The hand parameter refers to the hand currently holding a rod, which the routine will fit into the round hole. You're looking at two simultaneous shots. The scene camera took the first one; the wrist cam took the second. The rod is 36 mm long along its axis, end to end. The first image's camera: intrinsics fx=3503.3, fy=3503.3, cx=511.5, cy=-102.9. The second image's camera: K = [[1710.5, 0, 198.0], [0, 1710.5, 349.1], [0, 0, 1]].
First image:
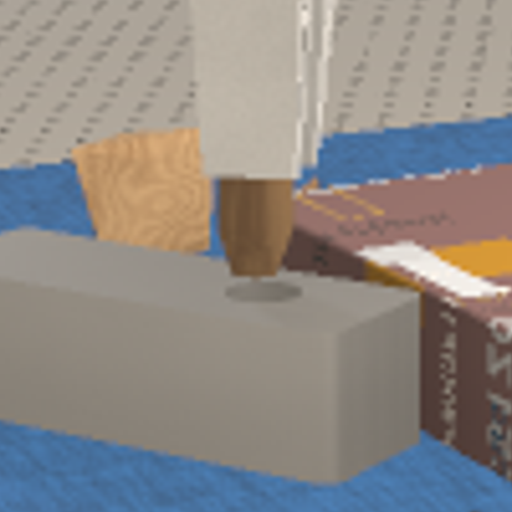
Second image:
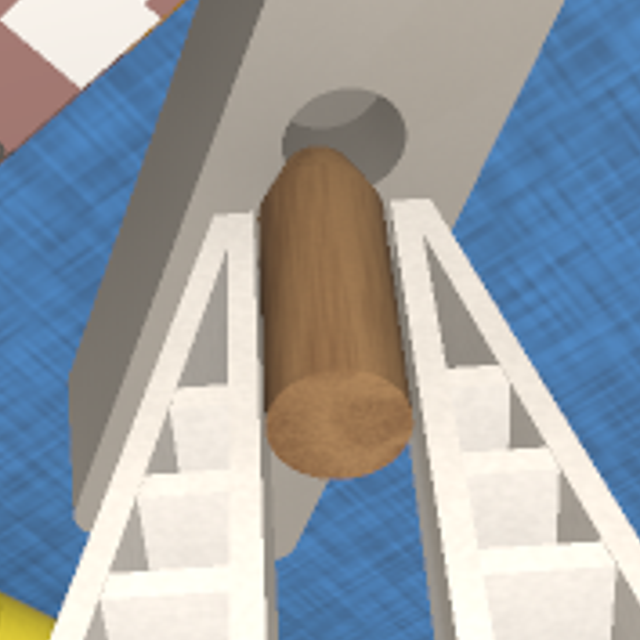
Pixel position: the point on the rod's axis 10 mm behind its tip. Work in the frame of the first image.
(255, 209)
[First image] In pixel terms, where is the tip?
(253, 273)
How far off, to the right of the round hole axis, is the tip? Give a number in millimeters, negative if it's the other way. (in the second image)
-3.3
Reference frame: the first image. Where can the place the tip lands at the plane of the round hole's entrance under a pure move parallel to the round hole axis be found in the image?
(254, 286)
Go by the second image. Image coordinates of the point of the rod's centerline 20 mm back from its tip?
(328, 305)
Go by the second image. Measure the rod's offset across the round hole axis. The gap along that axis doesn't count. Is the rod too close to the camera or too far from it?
Too far
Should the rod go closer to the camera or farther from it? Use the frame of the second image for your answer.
Closer
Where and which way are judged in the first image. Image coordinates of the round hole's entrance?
(263, 292)
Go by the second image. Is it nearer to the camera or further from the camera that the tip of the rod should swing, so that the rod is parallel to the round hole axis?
nearer
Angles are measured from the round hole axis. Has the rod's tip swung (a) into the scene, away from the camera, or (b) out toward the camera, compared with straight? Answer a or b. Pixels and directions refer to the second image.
a
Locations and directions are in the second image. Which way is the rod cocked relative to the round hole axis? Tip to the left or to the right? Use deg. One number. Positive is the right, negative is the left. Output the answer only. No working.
5
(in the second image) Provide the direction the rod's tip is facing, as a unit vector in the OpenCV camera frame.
[0.00, -0.63, 0.77]
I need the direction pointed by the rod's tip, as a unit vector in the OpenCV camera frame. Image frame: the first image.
[-0.03, 1.00, 0.08]
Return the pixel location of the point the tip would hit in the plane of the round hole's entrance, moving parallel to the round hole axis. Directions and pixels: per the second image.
(314, 164)
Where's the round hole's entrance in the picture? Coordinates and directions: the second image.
(344, 142)
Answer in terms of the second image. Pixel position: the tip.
(317, 176)
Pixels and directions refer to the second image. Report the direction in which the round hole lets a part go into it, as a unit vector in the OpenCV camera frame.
[-0.09, -0.64, 0.76]
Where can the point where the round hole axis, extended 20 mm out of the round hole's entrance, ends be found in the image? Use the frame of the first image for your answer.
(261, 165)
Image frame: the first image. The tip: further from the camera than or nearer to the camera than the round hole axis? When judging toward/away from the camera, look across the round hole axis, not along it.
further
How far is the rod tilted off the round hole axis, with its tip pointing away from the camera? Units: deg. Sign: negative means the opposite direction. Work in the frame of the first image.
-5
